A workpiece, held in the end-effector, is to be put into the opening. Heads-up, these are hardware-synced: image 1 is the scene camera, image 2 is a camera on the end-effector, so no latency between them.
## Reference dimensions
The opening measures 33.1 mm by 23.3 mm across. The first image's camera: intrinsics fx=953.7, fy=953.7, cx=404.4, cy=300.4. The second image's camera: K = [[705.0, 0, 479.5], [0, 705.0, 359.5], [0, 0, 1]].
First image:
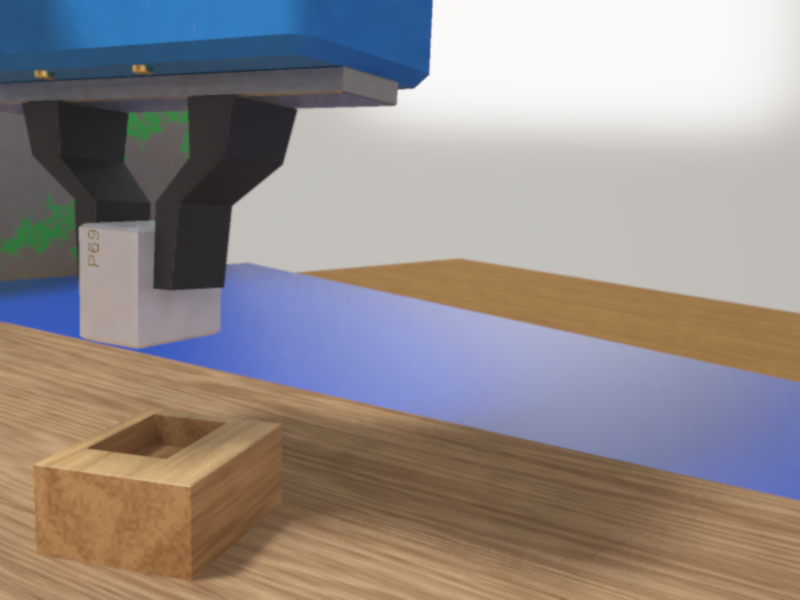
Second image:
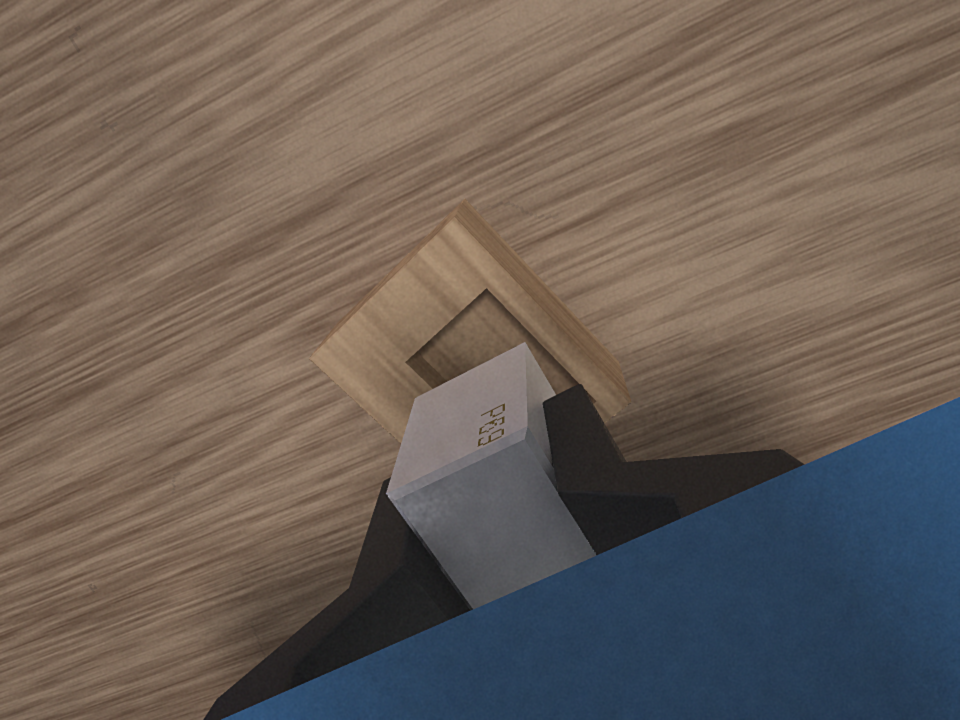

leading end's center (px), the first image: (152, 336)
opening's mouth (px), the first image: (159, 435)
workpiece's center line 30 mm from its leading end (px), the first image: (152, 224)
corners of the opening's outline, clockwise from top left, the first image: (85, 448), (154, 414), (227, 422), (166, 459)
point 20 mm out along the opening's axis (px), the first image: (158, 363)
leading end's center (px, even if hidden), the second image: (514, 440)
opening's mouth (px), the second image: (501, 381)
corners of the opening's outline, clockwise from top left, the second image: (405, 362), (486, 288), (596, 401), (514, 466)
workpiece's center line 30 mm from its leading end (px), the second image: (513, 552)
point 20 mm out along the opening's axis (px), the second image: (496, 425)
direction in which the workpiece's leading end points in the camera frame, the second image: [0.05, -0.39, 0.92]
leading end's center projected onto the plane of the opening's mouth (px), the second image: (516, 379)
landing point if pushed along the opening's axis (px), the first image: (154, 432)
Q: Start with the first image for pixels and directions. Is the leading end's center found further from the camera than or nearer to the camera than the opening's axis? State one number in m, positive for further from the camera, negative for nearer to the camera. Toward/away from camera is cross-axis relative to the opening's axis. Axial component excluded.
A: 0.0030
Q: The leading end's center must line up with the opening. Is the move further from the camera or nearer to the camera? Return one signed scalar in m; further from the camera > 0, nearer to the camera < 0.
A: -0.0030
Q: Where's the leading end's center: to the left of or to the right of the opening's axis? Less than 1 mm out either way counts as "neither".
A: left
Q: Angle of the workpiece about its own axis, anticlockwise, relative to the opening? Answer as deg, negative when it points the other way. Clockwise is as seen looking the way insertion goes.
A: -14
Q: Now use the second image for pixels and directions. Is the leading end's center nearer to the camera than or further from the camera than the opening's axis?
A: nearer
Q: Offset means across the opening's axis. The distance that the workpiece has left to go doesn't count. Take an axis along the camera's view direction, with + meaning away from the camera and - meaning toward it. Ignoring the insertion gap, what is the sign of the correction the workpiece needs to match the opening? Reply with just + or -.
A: +
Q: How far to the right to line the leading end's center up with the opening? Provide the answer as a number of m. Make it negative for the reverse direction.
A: -0.0032
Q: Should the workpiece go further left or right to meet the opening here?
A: left
